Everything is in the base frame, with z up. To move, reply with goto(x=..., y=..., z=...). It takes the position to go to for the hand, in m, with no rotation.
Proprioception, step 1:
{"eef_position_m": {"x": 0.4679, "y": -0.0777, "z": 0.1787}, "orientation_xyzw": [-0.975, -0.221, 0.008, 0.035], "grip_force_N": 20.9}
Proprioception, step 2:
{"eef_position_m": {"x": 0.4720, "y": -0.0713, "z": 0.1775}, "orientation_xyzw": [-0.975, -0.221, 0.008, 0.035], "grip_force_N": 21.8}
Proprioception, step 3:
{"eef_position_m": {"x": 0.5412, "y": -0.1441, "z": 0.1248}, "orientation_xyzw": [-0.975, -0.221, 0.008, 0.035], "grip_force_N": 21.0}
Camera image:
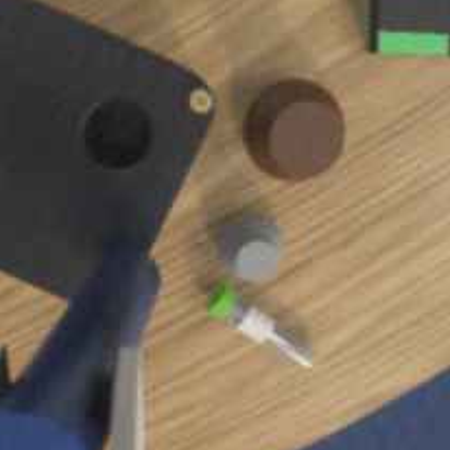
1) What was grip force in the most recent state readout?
21.0 N

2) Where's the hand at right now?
{"x": 0.5412, "y": -0.1441, "z": 0.1248}

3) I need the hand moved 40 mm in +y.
goto(x=0.5412, y=-0.1041, z=0.1248)
